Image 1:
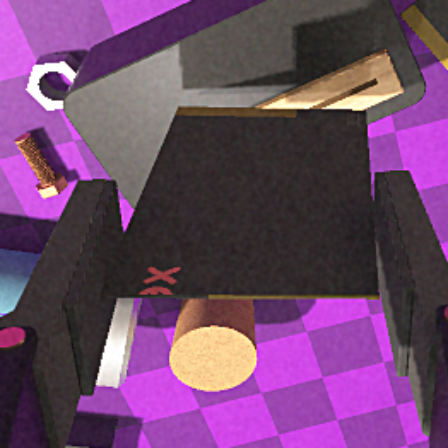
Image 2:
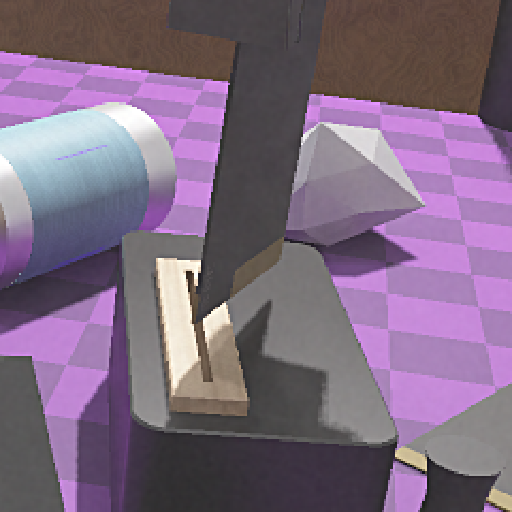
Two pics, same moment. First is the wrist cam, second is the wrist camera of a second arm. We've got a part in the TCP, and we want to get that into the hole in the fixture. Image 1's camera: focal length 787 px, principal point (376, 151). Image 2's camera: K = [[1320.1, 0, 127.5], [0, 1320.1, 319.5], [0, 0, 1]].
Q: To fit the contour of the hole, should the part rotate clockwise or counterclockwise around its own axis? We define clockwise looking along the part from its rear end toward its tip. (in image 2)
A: counterclockwise
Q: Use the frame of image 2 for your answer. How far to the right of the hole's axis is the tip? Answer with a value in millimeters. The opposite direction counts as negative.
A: 7.6
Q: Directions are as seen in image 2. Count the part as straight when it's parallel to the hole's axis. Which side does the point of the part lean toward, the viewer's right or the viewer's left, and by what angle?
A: The viewer's left, 2°
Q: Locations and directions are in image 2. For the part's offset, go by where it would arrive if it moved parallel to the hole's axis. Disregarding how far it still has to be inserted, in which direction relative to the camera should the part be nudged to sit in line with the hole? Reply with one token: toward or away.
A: toward
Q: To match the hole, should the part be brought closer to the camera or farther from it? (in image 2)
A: Closer
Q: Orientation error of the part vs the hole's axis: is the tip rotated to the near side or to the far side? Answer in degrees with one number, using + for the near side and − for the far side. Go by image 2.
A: 5
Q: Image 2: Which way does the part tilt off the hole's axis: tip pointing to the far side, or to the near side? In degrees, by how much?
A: 5° to the near side
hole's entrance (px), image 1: (293, 118)
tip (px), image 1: (272, 109)
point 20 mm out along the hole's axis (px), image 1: (296, 149)
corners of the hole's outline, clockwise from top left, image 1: (211, 151), (374, 78), (377, 84), (214, 156)
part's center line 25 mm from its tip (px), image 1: (265, 149)
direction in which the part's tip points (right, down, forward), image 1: [-0.04, -0.47, 0.88]
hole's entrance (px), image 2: (197, 320)
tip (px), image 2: (239, 290)
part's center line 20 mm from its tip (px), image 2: (255, 196)
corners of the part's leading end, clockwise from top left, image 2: (193, 322), (274, 262), (277, 263), (197, 324)
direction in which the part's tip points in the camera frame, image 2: [-0.13, 0.93, 0.34]
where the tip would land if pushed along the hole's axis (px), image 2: (235, 317)
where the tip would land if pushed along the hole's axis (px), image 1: (272, 100)
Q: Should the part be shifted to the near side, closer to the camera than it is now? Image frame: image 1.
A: No
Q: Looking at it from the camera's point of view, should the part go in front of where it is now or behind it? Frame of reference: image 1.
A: behind
